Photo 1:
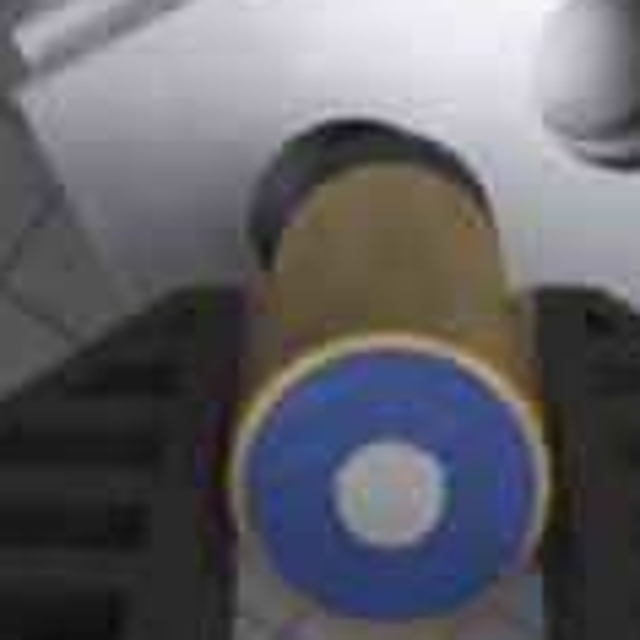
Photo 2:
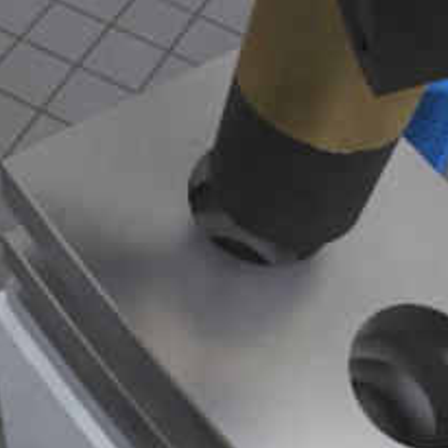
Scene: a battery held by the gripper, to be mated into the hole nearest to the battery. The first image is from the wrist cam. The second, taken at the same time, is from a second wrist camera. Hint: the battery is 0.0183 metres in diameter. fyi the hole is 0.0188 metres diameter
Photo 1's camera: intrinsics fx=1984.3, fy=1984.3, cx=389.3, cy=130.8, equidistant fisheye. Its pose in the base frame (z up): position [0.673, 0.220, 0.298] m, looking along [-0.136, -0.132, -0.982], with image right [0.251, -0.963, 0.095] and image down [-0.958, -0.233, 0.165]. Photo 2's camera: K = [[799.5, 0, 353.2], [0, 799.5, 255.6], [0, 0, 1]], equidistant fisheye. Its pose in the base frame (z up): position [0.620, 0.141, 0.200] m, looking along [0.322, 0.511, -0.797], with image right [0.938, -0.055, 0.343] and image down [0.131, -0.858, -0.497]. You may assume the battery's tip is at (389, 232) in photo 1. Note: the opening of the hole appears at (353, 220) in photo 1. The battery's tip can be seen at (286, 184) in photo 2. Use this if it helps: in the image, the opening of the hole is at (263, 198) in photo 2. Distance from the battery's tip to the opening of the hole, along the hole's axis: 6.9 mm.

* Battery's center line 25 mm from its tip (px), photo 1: (389, 306)
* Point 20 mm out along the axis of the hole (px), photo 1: (372, 271)
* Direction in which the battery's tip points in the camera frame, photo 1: [0.00, -0.17, 0.99]
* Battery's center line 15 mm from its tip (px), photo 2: (323, 89)
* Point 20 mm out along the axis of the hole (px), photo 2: (312, 91)
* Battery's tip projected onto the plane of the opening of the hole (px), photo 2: (270, 217)
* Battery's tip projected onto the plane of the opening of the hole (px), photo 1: (382, 216)
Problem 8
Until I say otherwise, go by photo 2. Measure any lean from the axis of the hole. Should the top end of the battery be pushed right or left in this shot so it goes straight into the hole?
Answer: Right.
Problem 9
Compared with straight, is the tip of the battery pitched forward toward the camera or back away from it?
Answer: The tip is pitched forward toward the camera.
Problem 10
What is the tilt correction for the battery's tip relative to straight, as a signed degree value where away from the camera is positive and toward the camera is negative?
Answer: +4°
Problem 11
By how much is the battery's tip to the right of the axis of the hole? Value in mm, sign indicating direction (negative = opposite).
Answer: 1.8
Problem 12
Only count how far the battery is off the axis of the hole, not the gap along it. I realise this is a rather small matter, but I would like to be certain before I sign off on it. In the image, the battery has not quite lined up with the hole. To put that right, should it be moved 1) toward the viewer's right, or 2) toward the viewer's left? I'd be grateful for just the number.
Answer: 2
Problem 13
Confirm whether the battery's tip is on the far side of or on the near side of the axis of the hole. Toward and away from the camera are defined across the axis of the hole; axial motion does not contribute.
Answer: Near side
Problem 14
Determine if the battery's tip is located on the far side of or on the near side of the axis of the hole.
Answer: Near side
